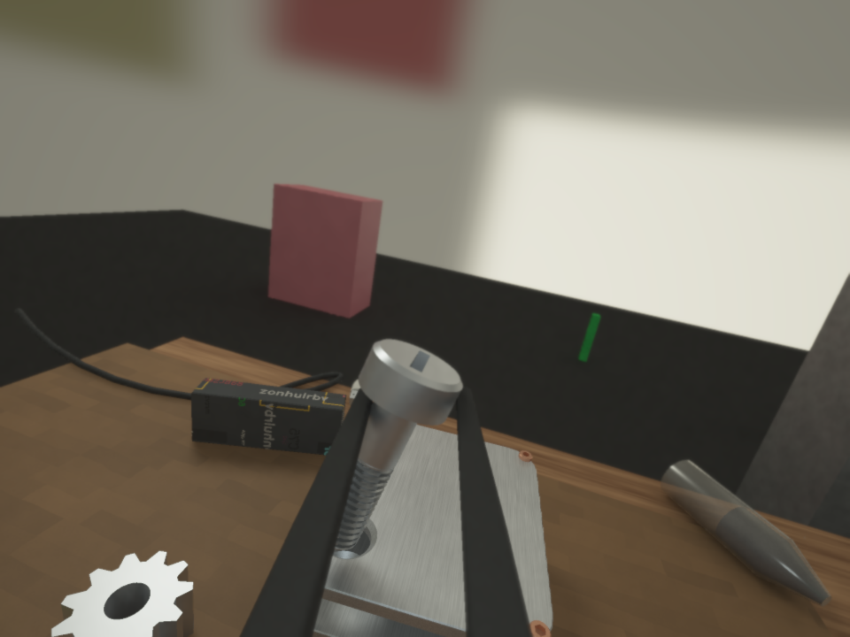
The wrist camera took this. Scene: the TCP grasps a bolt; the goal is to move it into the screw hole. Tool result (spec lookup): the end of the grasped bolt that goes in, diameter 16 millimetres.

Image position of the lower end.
x=336, y=532
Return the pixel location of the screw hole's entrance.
x=348, y=533
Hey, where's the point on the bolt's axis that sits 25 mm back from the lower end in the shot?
x=366, y=472
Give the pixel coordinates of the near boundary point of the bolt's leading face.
x=334, y=549
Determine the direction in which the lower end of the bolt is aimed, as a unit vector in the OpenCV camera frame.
[-0.43, 0.89, 0.19]
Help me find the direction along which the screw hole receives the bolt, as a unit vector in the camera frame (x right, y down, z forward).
[-0.17, 0.93, 0.32]
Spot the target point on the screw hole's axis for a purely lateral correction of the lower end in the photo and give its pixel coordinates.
x=351, y=511
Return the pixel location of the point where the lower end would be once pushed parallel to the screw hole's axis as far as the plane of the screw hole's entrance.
x=333, y=556
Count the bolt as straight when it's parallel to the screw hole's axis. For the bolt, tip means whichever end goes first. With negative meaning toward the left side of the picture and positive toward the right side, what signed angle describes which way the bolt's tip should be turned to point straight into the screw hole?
+16°
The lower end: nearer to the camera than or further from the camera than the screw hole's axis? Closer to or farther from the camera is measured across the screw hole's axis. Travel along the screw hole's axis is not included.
Nearer
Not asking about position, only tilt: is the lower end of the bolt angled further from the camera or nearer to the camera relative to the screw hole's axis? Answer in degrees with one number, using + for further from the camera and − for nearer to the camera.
-6
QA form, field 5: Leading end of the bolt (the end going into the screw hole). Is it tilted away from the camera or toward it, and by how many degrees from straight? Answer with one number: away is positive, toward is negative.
-6°
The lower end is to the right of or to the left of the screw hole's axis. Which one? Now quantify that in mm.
Left, 4.2 mm
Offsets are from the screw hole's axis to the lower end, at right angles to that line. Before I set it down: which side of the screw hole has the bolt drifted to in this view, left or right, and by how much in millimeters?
Left, 4.2 millimeters
